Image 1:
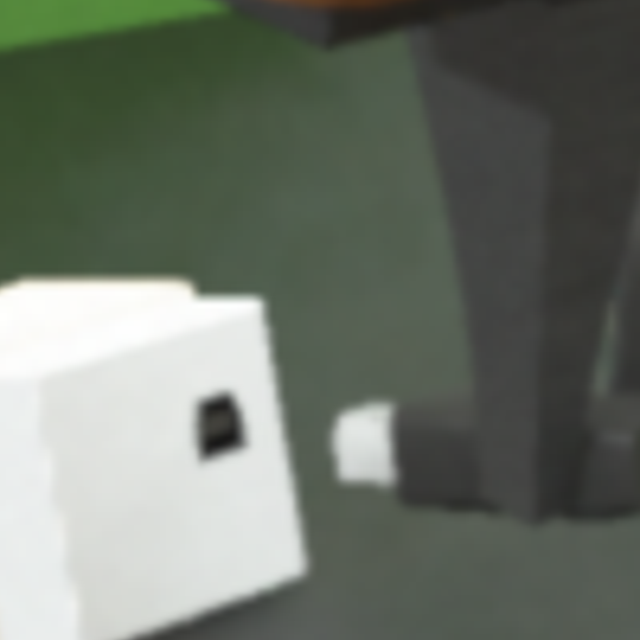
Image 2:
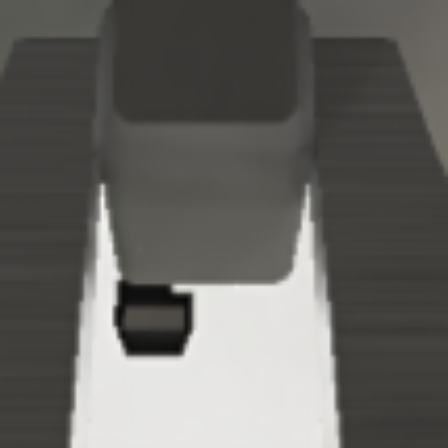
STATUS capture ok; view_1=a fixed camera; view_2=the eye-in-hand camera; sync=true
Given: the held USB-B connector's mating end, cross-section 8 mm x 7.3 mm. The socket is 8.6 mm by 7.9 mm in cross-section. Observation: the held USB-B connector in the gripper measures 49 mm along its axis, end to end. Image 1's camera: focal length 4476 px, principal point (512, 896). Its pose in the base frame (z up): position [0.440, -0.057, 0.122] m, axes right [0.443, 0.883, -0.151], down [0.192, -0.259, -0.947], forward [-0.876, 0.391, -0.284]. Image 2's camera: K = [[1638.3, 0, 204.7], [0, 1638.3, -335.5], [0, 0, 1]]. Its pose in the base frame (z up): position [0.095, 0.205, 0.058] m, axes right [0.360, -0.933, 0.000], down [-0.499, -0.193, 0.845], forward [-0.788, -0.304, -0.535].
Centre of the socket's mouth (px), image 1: (219, 425)
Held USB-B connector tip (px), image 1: (358, 440)
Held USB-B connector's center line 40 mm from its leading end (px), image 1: (609, 457)
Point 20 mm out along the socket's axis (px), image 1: (330, 428)
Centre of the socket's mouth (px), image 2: (154, 317)
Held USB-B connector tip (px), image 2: (205, 249)
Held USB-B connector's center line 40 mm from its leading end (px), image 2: (205, 98)
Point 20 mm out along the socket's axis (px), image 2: (151, 275)
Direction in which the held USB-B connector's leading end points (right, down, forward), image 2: [0.00, 0.56, 0.83]
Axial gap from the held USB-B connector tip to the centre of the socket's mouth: 29.7 mm
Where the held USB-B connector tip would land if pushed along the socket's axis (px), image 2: (201, 315)
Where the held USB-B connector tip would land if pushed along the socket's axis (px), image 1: (190, 435)
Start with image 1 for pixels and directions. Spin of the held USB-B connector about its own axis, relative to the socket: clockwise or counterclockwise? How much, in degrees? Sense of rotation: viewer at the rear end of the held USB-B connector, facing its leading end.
0.0 degrees
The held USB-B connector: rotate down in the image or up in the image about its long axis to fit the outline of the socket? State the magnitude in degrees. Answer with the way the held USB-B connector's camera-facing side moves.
0.0 degrees
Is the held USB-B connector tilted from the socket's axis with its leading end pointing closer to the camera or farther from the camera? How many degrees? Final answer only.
Closer, 1.1 degrees
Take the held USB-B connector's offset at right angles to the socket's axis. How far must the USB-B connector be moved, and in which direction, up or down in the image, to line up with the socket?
1.4 mm up
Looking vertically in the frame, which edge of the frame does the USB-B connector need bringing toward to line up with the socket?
The top edge
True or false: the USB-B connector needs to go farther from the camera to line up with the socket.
True
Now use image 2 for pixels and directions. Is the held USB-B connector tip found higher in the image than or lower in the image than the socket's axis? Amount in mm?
Higher, 0.2 mm
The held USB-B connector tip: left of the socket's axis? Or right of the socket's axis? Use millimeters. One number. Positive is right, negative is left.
5.0
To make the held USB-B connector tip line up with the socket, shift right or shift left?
Left
